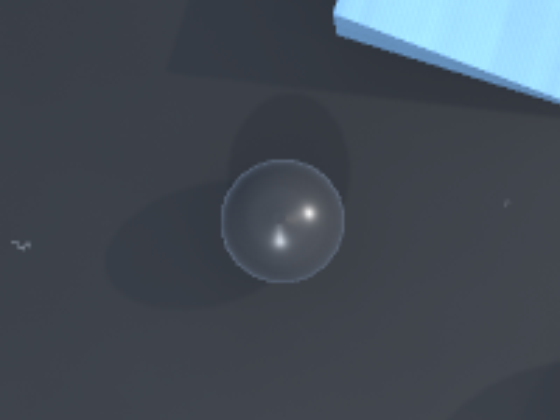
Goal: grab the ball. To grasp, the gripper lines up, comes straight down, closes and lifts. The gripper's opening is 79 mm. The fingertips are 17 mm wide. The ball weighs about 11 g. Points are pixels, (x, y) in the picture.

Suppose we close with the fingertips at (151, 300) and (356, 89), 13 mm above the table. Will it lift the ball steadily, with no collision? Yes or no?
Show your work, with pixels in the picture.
Way in: clear.
The fingers overlap it by 20 mm from their tips.
Width at the pads: 32 mm
Once gripped, the pads press on it about 10° from head-on.
Weight: about 11 g
Center of mass: (282, 221), 10 mm horizontally from the middle of where it's gripped
The pads can hold that.
Answer: Yes
